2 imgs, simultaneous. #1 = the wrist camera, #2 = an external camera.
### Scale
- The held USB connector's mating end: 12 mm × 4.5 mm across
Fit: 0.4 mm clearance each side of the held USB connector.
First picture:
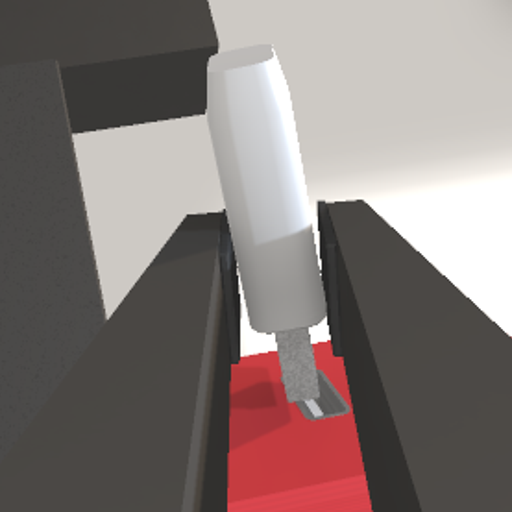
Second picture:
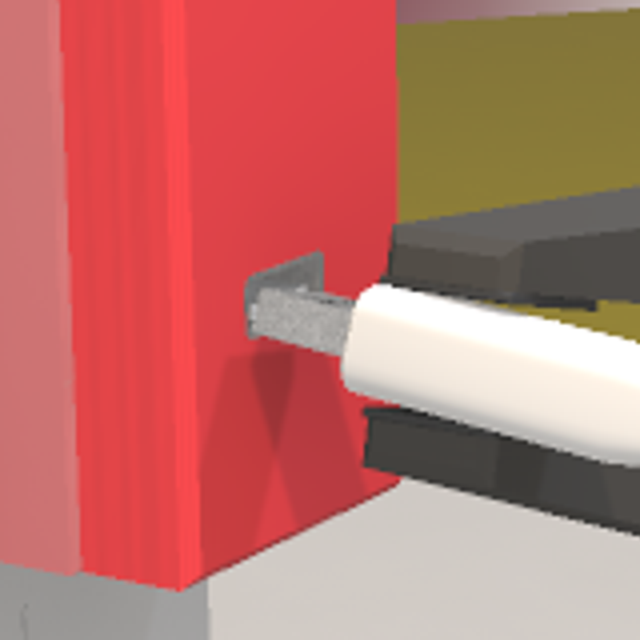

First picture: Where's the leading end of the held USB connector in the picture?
(301, 379)
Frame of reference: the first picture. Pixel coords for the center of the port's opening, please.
(314, 393)
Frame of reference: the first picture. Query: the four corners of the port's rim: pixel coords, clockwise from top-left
(283, 377), (317, 370), (347, 411), (310, 418)
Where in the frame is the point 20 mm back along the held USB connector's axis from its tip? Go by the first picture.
(277, 252)
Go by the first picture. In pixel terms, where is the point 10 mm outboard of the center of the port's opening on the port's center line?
(309, 329)
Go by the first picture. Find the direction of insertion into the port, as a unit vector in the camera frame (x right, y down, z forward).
[0.11, 0.93, 0.35]
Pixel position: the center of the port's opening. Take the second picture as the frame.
(285, 294)
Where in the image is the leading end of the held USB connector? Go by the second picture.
(286, 311)
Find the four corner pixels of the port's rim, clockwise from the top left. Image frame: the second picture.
(247, 282), (320, 255), (321, 306), (249, 334)
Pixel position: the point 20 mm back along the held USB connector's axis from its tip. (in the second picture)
(459, 358)
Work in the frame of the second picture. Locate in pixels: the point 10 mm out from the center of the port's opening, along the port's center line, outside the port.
(370, 307)
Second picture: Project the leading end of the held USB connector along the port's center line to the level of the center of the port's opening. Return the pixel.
(274, 309)
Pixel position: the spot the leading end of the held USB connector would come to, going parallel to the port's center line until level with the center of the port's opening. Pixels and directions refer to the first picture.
(302, 388)
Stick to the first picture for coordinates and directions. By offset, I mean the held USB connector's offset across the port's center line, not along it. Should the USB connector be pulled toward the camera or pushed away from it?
pulled
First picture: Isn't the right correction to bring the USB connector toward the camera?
Yes
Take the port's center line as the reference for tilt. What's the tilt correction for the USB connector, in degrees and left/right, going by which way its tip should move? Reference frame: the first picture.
6° left
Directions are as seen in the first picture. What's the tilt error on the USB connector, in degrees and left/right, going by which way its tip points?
6° right
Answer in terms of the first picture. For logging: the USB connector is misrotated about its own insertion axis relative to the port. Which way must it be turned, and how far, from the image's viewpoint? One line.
counterclockwise 15 degrees
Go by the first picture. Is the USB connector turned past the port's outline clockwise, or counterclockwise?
clockwise
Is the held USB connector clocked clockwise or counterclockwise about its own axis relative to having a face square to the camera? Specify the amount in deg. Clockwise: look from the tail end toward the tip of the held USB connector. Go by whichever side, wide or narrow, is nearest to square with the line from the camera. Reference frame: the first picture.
2 degrees clockwise
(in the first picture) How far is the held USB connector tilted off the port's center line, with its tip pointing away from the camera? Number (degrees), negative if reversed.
+2
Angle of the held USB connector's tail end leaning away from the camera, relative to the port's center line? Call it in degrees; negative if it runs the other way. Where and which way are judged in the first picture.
-2
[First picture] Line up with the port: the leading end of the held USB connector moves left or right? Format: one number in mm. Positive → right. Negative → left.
+1.6
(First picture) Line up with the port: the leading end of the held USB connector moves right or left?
right
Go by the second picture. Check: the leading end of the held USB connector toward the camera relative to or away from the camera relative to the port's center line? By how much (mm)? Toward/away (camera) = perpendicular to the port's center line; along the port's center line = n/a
1.6 mm toward
